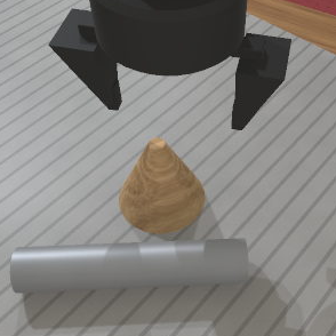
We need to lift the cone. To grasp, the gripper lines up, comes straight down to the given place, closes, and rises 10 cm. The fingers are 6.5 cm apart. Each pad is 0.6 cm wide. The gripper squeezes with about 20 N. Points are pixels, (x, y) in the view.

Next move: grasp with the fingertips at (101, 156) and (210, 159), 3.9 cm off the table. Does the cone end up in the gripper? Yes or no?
Yes
